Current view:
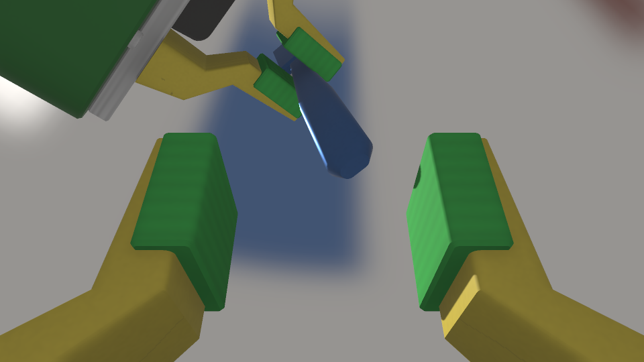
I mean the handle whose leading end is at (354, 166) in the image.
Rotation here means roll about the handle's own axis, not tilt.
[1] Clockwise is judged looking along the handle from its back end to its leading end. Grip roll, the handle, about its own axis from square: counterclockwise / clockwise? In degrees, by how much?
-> Counterclockwise, 11°
